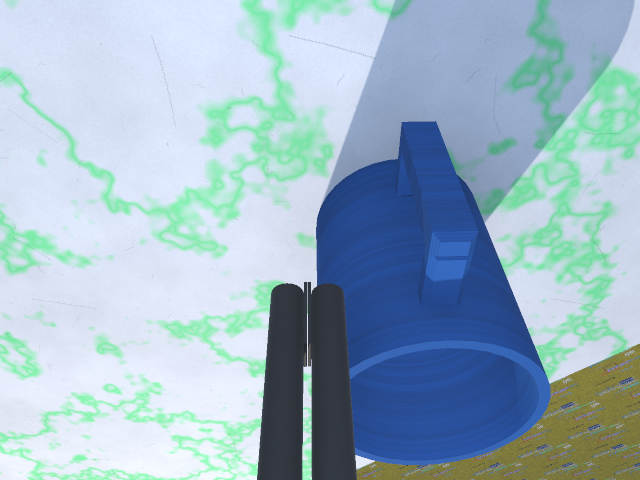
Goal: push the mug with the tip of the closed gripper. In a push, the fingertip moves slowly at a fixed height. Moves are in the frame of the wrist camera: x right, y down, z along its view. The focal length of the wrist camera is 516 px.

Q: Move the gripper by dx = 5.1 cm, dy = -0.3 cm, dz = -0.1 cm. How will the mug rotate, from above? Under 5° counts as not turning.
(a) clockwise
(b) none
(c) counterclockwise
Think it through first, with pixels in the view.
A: The push goes from [307, 294] to [481, 284].
In the view, it goes mostly right.
The center of mass is at [410, 280]. Projected to the push's height, it's at [426, 357].
The push's line passes above the center of mass.
Pushing right, above the center of mass, turns it clockwise.
Answer: a
